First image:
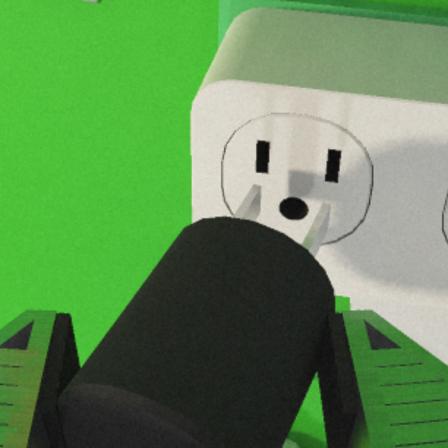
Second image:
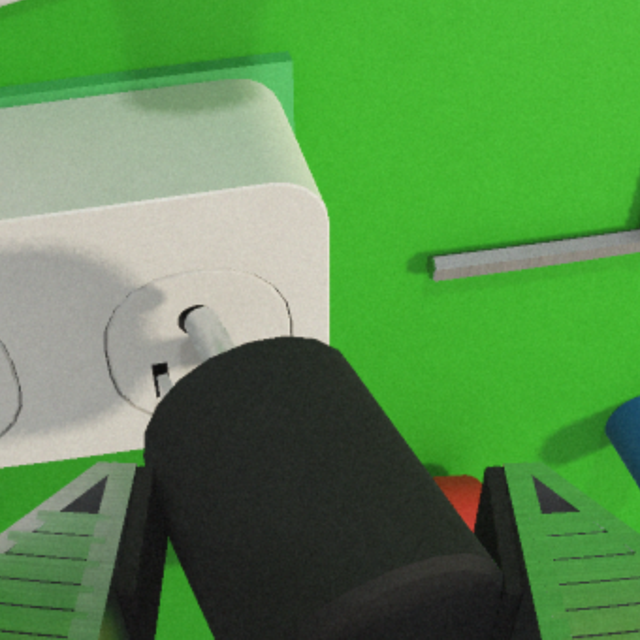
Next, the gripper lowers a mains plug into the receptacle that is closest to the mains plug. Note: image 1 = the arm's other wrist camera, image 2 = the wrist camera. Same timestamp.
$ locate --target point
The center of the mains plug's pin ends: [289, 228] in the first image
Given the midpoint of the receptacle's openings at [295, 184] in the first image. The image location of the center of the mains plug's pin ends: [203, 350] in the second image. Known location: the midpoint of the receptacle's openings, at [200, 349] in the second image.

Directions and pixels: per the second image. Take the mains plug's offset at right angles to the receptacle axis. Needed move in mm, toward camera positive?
-5.5 mm

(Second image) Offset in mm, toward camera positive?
5.5 mm

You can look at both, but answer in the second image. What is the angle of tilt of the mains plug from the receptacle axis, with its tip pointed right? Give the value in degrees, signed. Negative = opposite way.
-11

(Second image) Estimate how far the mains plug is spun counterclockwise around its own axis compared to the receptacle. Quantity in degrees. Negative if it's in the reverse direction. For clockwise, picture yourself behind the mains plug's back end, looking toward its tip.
-1

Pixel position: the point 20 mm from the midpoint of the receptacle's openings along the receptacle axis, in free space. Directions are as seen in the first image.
[278, 258]

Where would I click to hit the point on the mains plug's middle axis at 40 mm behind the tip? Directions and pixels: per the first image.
[194, 396]

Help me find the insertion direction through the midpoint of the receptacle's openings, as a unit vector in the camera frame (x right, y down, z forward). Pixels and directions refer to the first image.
[0.24, -0.46, 0.86]

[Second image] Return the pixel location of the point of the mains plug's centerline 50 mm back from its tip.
[366, 637]

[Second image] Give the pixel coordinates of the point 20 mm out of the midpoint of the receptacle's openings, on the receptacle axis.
[223, 450]

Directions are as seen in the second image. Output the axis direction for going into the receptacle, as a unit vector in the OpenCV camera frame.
[-0.24, -0.50, 0.83]

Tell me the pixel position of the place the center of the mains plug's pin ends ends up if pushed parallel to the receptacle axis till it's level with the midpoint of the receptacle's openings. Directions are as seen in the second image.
[196, 322]

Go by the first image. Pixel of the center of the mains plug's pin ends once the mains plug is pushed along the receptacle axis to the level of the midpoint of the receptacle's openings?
[294, 207]

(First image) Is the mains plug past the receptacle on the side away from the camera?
Yes

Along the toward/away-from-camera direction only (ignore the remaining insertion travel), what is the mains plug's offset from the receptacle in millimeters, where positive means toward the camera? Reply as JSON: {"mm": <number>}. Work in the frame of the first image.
{"mm": -5.4}
